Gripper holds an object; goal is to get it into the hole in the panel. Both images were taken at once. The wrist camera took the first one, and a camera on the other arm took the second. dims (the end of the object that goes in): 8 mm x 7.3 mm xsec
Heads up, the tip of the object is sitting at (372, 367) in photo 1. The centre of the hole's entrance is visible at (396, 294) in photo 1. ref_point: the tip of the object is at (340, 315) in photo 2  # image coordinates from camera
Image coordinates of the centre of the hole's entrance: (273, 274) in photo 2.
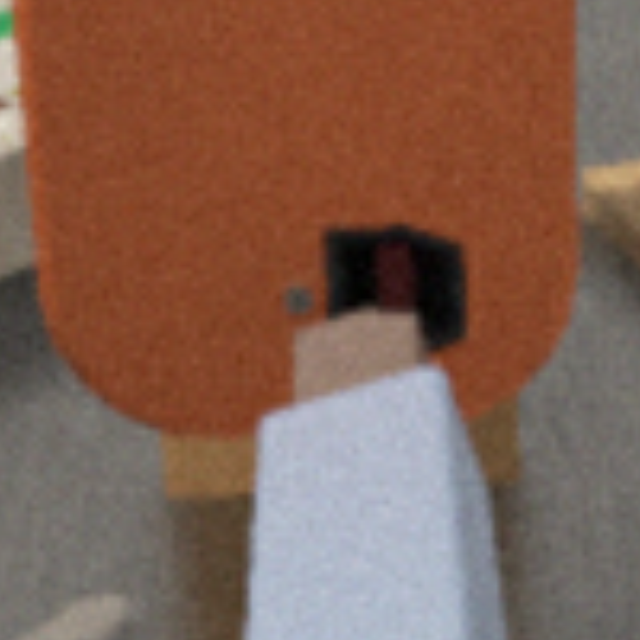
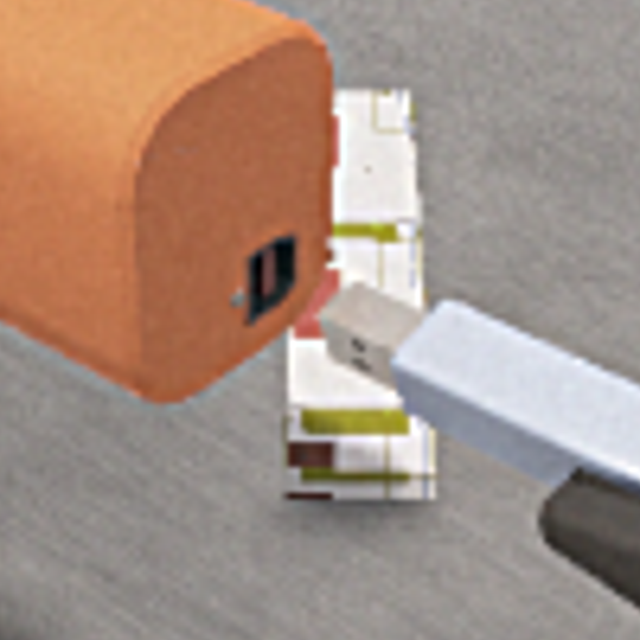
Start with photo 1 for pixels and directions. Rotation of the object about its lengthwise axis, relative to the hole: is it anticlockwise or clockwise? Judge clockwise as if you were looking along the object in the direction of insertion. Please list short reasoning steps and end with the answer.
Across its tip, its midline runs from (316, 384) to (427, 350)
Matched to the hole, that would run from (313, 370) to (430, 365)
So it's rolled about 16° anticlockwise
Final answer: anticlockwise
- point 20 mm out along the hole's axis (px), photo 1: (404, 433)
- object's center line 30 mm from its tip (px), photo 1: (381, 629)
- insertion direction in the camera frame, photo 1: [-0.07, -0.38, 0.92]
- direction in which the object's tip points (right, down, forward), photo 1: [-0.07, -0.38, 0.92]
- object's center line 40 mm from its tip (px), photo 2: (633, 456)
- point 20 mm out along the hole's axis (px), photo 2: (405, 337)
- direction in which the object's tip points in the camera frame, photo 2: [-0.80, -0.37, 0.48]
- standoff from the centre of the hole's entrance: 11.8 mm
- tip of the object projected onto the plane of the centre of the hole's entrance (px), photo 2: (263, 278)
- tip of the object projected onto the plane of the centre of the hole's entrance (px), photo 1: (369, 290)
